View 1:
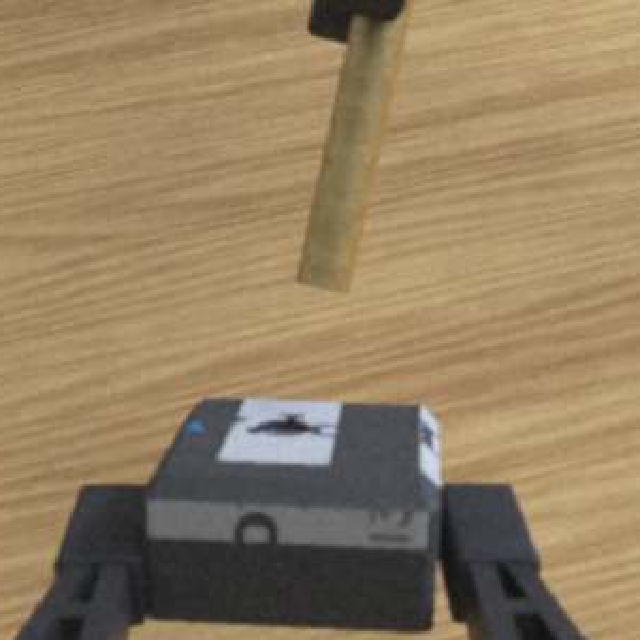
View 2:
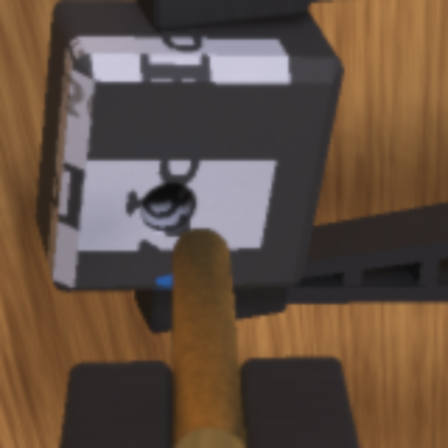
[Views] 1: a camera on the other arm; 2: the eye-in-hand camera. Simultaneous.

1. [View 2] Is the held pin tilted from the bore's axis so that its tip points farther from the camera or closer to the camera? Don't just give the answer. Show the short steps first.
Tip at [200, 254]
30 mm back along its center line: [206, 380]
If it were straight, that would be at [275, 436]
The difference has a component of 67.0 px closer to the camera
At about 8.29 px/mm, that's 67.0 / 8.29 = 8.1 mm
Its rear end leans asin(8.1 / 30) = 16° that way, so its tip points farther from the camera
Final answer: farther
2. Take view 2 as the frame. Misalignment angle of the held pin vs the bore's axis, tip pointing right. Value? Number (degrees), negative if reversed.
7
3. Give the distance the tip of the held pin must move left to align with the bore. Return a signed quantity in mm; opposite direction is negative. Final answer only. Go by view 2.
1.4
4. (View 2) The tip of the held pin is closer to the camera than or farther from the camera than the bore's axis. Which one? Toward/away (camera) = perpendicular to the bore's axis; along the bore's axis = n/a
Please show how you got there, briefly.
View 2: tip at [200, 254], bore at [168, 208]
View 1: tip at [321, 288], bore at [282, 426]
Let g be the gap along the axis, d the offset away from view 2's camera, and s the offset to the right in view 2
s ≈ 1.4 mm
In view 2 it looks 5.7 mm out along the axis: 0.57 g + 0.82 d - 0.01 s = 5.7
In view 1 it looks 15.3 mm out along the axis: 0.95 g - 0.1 d - 0.3 s = 15.3
Solving: g = 16.1 mm, d = -4.2 mm
Final answer: closer
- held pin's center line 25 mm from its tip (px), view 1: [372, 57]
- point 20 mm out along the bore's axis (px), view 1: [282, 252]
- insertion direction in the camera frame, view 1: [-0.02, 0.92, 0.38]
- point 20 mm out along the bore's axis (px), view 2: [208, 309]
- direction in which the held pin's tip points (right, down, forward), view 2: [-0.02, -0.43, 0.90]
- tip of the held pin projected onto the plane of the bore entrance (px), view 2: [168, 175]
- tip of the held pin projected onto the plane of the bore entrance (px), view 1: [319, 426]
